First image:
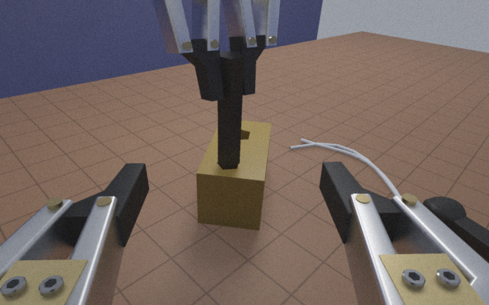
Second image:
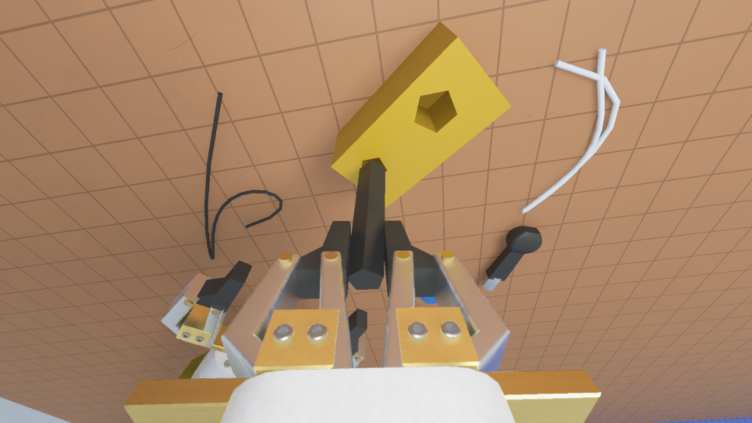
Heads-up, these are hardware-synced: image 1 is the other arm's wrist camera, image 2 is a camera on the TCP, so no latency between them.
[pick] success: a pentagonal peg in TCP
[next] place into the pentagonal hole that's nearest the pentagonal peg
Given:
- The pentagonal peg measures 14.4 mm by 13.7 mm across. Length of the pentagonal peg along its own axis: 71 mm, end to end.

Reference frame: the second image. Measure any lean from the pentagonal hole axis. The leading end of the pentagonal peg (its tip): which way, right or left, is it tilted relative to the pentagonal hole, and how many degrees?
Right, 3°
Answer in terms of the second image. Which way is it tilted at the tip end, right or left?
right
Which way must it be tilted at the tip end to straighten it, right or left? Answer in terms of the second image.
left
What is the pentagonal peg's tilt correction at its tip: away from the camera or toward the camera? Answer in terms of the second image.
The tip needs 3° away from the camera.
